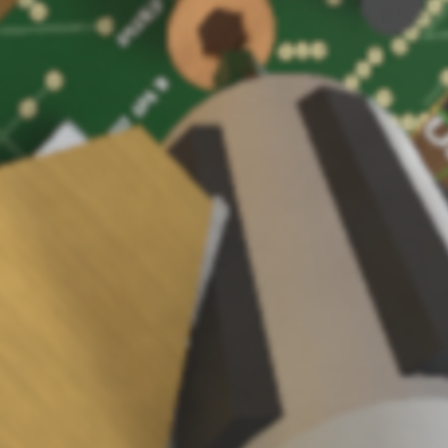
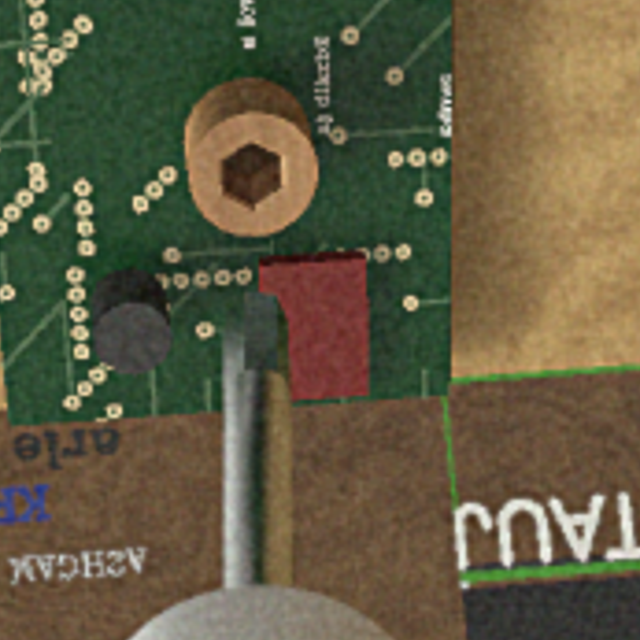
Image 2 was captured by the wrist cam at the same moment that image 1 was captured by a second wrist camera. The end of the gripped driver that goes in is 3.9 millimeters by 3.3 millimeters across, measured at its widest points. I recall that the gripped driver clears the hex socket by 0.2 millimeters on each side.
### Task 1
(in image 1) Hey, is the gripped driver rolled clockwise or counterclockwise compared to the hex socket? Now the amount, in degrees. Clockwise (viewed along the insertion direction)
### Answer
20.4 deg counterclockwise
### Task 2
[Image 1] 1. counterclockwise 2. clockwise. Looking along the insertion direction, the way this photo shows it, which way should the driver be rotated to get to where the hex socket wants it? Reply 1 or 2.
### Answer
2
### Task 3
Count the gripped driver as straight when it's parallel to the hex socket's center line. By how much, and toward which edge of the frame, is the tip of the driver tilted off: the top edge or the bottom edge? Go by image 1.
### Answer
2.5° toward the top edge
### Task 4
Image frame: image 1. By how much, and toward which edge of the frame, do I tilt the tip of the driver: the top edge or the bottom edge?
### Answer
2.5° toward the bottom edge
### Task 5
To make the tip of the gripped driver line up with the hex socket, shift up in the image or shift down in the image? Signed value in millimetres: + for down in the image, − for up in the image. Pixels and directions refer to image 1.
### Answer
-0.3
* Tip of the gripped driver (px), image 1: (238, 72)
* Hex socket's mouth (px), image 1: (221, 34)
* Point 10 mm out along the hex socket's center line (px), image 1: (219, 52)
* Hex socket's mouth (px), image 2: (253, 175)
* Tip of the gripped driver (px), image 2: (256, 316)
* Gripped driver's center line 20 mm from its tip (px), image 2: (258, 488)
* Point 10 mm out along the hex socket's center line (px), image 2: (265, 242)
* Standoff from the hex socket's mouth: 18.2 mm
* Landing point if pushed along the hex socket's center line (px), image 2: (234, 187)
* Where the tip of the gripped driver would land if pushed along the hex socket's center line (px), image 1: (238, 37)
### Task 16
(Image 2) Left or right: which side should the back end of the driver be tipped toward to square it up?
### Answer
Right
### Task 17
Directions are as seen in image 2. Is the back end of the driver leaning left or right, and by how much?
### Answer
Left, 4.2°
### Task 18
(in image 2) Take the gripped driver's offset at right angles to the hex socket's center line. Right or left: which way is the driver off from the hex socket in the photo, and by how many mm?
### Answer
Left, 1.3 mm
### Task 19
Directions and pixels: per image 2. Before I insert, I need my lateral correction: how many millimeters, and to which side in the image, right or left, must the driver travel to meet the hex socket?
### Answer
1.3 mm, right
